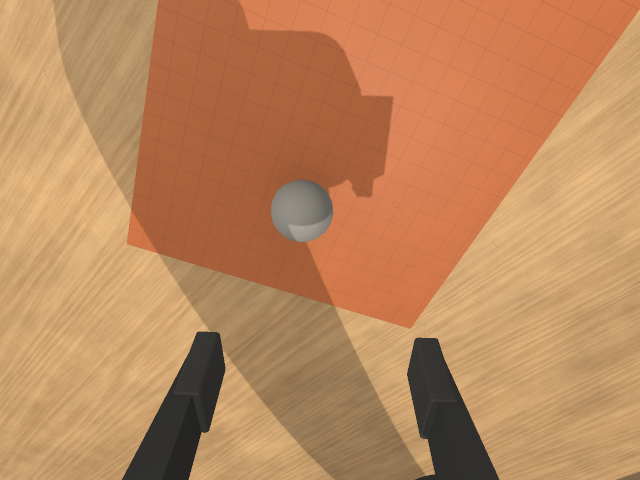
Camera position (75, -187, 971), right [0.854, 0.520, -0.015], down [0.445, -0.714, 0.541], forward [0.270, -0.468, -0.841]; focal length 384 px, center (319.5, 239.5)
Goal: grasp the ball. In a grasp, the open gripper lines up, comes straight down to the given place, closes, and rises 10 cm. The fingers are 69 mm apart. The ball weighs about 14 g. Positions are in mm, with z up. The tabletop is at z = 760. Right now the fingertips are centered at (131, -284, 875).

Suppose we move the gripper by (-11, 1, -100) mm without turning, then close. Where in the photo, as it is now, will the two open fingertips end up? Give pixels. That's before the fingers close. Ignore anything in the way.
(245, 207) and (364, 211)

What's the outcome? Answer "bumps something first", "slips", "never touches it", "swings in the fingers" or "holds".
holds

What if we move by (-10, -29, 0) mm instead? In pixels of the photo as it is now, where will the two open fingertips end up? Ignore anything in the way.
(170, 383) and (343, 388)

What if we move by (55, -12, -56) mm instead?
(330, 319) and (457, 323)

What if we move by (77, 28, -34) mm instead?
(416, 319) and (565, 323)

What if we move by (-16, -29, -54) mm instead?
(195, 288) and (330, 292)

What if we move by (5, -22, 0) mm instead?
(213, 387) and (386, 392)

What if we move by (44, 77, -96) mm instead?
(404, 149) and (538, 153)

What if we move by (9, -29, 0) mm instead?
(215, 400) and (382, 405)

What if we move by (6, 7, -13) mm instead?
(253, 321) and (428, 326)
